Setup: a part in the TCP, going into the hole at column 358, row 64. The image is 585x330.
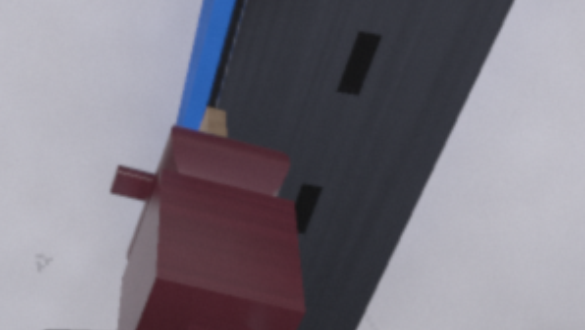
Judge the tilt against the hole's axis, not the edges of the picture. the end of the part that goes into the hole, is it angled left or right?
left
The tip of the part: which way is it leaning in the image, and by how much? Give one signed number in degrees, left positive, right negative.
2°
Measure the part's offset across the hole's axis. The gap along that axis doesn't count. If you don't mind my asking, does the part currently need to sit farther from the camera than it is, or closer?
closer
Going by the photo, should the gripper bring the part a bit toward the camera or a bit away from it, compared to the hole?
A bit toward the camera, 0.9 mm.
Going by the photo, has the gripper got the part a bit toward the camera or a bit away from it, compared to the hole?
A bit away from the camera, 0.9 mm.
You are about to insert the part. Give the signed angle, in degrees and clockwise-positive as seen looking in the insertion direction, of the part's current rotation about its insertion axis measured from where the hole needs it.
+6°
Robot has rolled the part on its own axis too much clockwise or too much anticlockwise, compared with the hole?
clockwise
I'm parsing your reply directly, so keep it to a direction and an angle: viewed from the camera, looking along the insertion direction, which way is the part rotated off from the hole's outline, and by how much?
clockwise 6°
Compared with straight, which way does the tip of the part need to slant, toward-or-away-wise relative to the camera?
Toward the camera
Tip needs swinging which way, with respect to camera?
Toward the camera.
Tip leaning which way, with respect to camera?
Away from the camera.
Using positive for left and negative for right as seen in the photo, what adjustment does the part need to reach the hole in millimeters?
-18.8 mm
